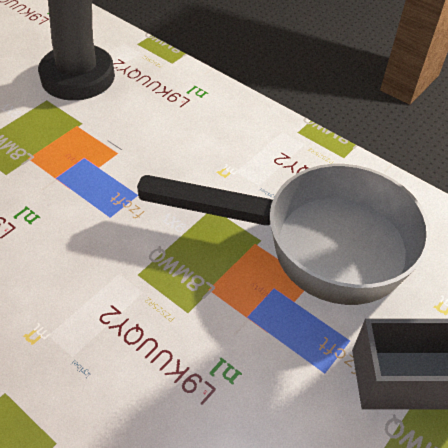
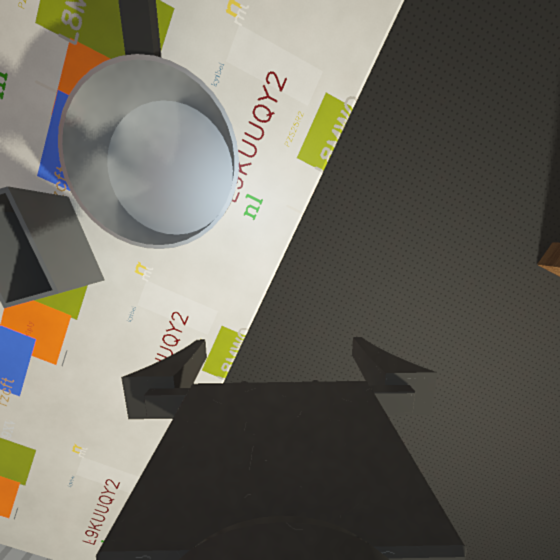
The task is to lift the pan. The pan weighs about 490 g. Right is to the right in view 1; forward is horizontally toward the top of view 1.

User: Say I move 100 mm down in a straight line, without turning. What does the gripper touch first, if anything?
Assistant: The table
